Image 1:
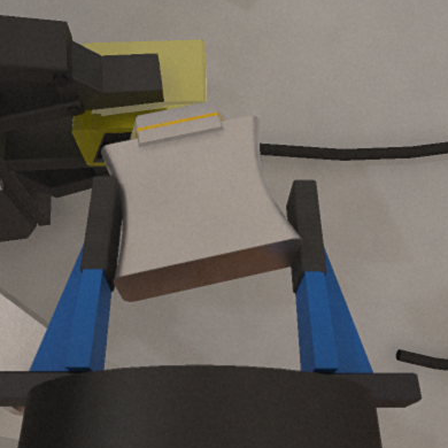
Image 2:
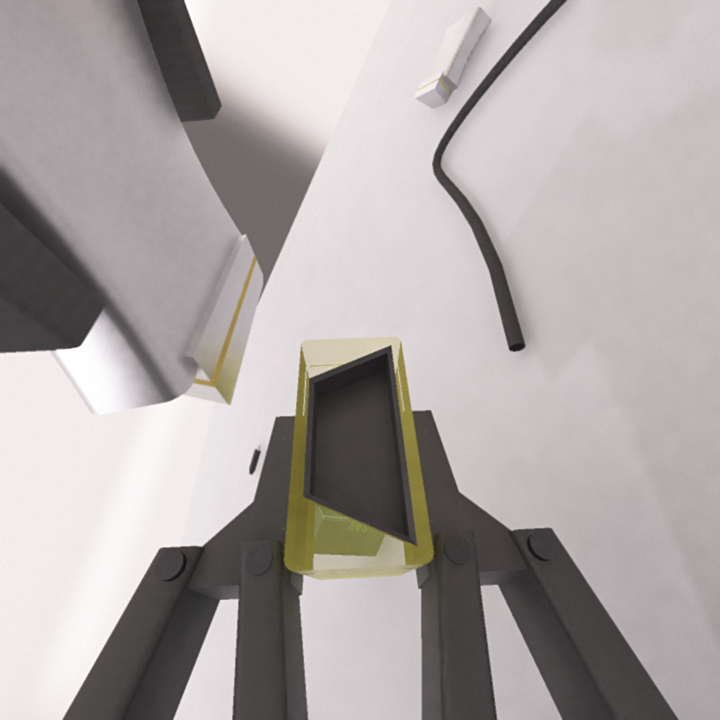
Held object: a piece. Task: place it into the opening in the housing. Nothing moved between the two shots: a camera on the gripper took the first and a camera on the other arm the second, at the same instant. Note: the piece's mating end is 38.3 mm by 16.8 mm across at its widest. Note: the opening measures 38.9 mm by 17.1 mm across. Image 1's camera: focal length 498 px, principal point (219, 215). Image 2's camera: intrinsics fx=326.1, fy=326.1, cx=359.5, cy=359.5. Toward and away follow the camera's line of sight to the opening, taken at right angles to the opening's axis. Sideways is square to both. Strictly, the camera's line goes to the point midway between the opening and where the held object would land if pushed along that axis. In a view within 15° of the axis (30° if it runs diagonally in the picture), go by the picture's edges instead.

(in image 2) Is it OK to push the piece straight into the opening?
Not yet. Swing the piece's tail end 5° to the right and 13° nearer to the camera, pivoting on its leading end. Roll it 3° clockwise, as seen from its tail end. Move the piece 20 mm to the right and 24 mm nearer to the camera. Then guide it straight in.
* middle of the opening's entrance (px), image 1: (143, 147)
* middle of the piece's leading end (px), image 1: (178, 127)
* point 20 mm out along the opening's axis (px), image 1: (141, 195)
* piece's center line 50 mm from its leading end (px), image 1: (210, 267)
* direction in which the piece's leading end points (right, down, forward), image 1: [-0.21, -0.80, 0.56]
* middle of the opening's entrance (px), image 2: (354, 428)
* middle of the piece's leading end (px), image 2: (211, 339)
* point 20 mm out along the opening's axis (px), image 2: (352, 373)
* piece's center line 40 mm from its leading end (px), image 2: (38, 70)
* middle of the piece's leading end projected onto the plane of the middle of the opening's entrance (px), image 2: (230, 371)
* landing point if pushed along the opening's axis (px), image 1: (178, 97)
